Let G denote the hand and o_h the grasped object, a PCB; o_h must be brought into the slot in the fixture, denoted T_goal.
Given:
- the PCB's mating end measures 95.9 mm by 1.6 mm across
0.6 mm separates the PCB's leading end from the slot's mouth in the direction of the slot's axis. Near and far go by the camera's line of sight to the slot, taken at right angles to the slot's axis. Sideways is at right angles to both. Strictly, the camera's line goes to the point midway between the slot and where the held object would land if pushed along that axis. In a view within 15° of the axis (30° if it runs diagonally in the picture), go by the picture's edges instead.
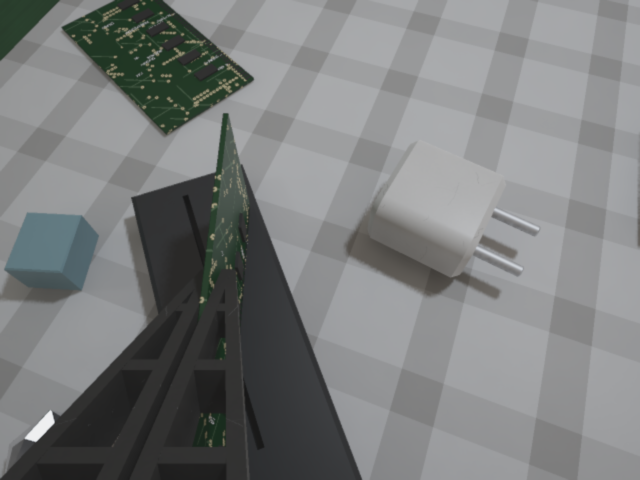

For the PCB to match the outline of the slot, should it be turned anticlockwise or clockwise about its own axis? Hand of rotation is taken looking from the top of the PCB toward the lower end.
Anticlockwise
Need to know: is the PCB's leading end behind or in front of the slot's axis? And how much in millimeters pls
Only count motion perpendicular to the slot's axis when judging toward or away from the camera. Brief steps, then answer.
Lower end at (238, 329), slot at (218, 305)
Gap along the axis ≈ 0.6 mm
Pushed straight in, it lands at (238, 329)
Its miss has a component of 30.7 px toward the viewer
Scale that way ≈ 2.75 px/mm
Offset = 30.7 / 2.75 = 11.2 mm
So: In front, 11.2 mm
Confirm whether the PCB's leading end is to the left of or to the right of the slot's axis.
Right
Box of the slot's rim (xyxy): [183, 198, 262, 444]
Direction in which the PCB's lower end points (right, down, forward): [-0.01, 0.46, 0.89]
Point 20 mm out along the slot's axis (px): (206, 282)
